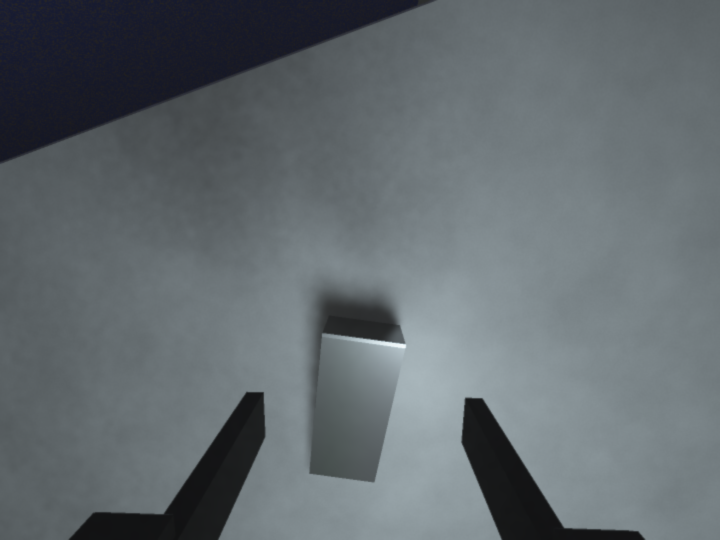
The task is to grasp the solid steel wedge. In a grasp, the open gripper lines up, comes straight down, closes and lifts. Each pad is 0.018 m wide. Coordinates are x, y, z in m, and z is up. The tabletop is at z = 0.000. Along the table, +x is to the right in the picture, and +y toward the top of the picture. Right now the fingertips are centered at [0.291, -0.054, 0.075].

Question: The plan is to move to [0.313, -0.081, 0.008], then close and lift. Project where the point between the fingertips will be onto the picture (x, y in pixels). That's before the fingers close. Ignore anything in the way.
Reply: [400, 385]

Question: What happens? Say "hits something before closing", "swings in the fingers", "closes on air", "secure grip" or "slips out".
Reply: hits something before closing

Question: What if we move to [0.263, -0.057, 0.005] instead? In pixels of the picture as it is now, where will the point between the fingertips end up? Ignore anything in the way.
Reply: [317, 344]
